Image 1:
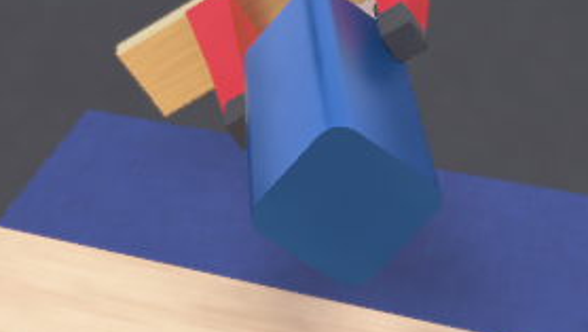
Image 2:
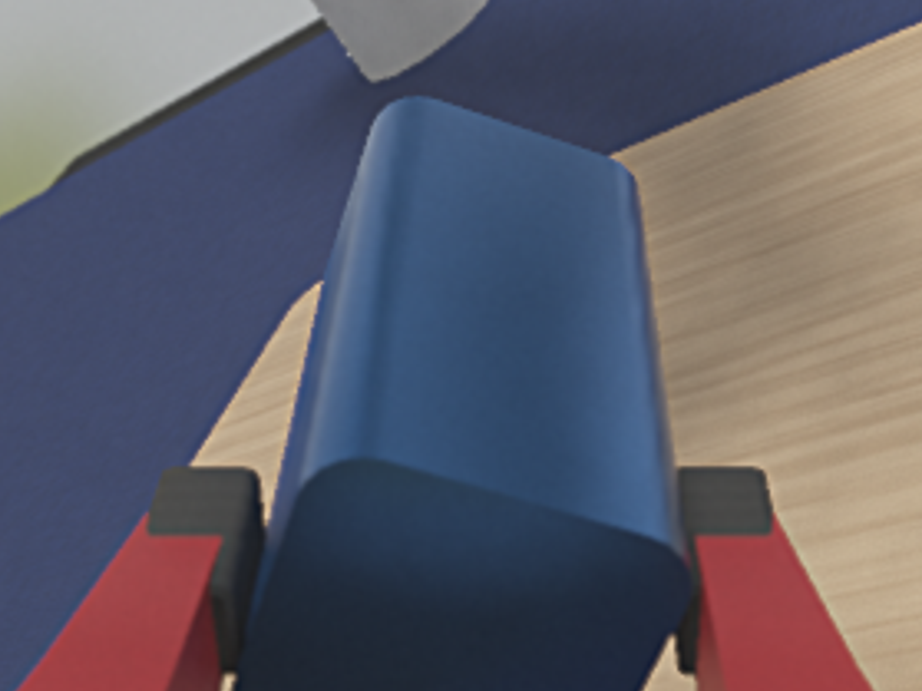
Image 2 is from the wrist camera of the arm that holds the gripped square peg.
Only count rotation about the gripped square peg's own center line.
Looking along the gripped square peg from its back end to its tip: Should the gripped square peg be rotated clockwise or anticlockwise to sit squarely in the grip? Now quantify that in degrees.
anticlockwise, 20°
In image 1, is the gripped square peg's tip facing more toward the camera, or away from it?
toward
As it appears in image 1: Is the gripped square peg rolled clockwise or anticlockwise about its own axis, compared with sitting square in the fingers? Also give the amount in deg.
anticlockwise, 20°
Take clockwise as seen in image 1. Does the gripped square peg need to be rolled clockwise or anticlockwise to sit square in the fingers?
clockwise
